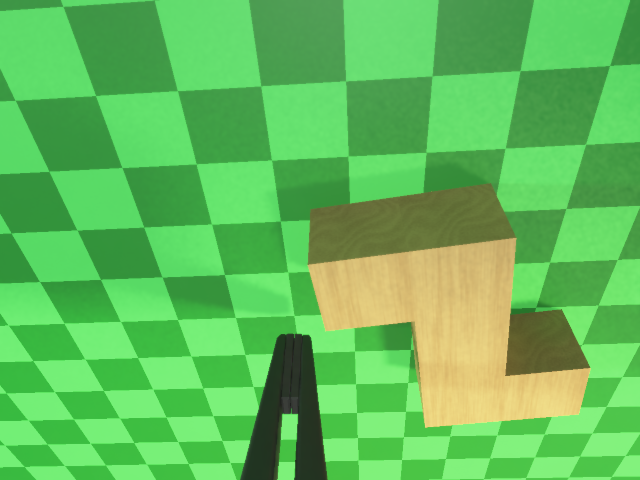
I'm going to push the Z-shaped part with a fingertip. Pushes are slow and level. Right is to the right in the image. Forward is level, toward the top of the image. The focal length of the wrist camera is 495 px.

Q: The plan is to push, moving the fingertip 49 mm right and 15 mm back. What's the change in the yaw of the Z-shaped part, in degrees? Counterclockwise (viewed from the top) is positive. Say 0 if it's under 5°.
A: 20
